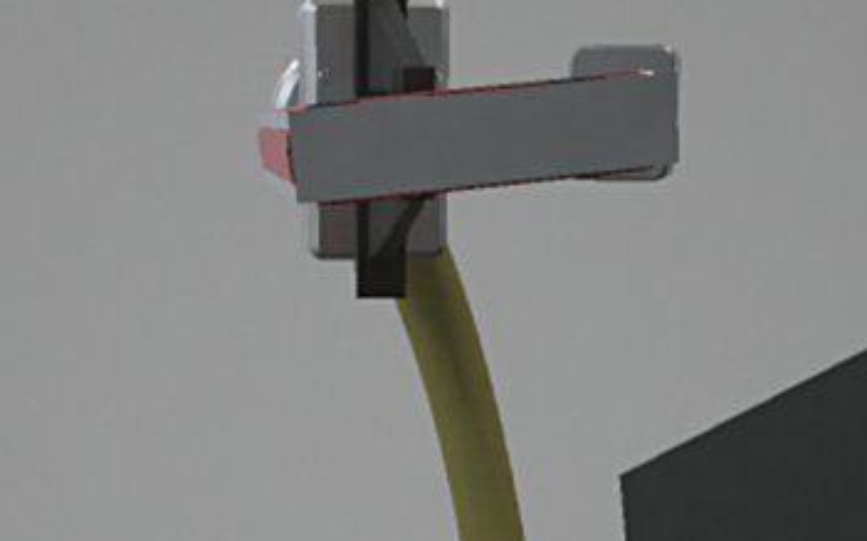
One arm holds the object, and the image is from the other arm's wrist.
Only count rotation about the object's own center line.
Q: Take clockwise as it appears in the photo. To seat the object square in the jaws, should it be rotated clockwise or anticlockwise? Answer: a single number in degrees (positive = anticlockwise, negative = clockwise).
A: -5
